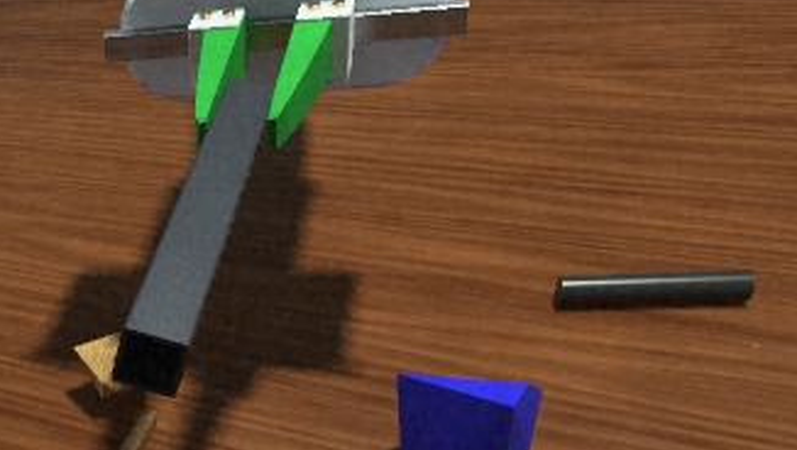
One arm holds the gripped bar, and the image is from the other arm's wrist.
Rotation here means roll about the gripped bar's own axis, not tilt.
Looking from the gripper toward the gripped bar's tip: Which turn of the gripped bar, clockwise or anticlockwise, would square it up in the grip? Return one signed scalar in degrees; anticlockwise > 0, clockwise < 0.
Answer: -16.8
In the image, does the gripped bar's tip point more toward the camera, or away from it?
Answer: toward
